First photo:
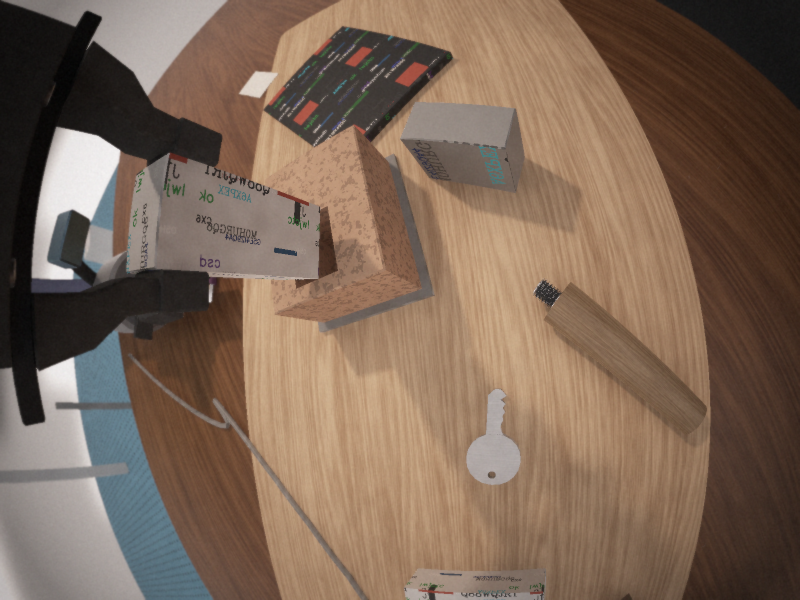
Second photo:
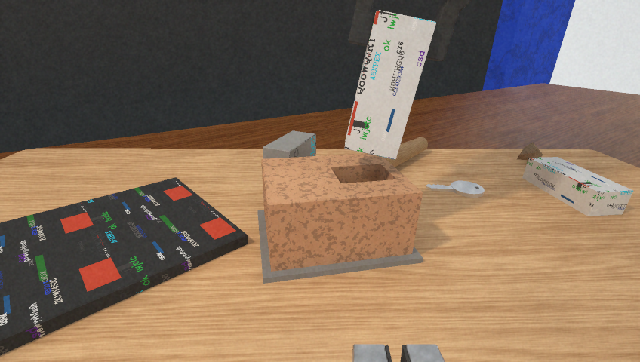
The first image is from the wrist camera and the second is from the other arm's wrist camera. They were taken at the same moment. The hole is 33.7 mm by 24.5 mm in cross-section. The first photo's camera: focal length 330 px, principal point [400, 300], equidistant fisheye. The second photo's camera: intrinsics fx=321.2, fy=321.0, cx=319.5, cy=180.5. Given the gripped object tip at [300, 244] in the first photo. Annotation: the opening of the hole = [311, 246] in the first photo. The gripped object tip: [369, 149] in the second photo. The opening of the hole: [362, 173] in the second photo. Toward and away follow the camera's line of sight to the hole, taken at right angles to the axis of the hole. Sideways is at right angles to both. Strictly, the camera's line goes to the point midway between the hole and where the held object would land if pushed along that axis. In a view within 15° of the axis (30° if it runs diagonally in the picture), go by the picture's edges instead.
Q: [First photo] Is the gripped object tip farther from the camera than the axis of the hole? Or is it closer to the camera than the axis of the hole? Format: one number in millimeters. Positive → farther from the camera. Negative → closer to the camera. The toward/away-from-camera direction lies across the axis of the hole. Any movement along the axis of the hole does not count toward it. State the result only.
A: -5.8
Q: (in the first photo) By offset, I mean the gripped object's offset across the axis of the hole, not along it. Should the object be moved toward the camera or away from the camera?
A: away from the camera
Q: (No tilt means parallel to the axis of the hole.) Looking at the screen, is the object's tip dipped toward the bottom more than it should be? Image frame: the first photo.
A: No
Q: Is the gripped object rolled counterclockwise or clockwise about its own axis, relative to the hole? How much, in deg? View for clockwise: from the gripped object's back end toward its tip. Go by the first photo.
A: 18° clockwise
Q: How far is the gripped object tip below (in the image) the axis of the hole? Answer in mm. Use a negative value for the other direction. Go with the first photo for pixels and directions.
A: 1.0
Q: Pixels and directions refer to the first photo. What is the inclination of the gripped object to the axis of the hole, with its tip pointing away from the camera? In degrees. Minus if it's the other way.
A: 7
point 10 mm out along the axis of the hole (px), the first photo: [297, 240]
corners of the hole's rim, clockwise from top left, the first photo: [289, 226], [327, 205], [338, 270], [296, 288]
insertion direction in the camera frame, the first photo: [0.41, 0.15, 0.90]
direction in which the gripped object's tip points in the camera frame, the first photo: [0.36, -0.02, 0.93]
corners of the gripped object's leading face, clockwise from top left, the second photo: [345, 140], [390, 150], [394, 159], [345, 149]
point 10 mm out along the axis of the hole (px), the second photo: [363, 157]
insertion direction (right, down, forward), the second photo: [-0.02, 0.91, 0.42]
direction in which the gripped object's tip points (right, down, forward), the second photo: [-0.19, 0.91, 0.37]
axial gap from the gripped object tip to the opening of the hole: 13.3 mm
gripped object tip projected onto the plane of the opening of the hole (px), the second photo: [367, 170]
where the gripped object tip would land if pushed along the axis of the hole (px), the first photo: [318, 252]
